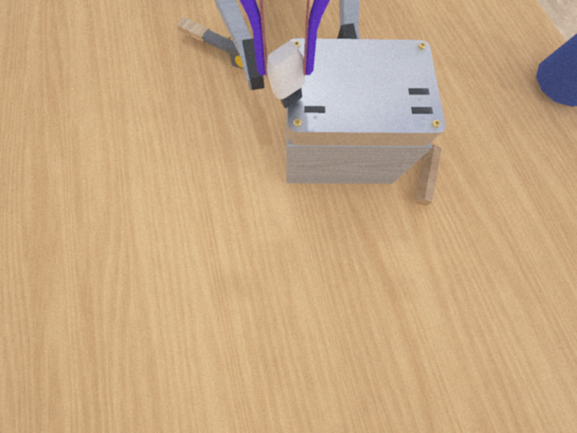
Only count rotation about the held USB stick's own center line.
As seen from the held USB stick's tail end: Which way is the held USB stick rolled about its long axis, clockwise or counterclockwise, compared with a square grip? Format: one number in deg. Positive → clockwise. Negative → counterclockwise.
-31
